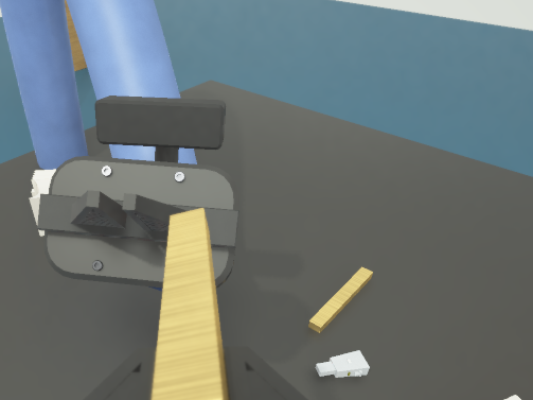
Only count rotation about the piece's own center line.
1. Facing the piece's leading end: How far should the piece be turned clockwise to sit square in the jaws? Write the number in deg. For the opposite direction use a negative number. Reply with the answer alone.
-13

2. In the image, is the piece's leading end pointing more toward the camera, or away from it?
away

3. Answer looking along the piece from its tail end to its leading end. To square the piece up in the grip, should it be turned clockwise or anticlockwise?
clockwise
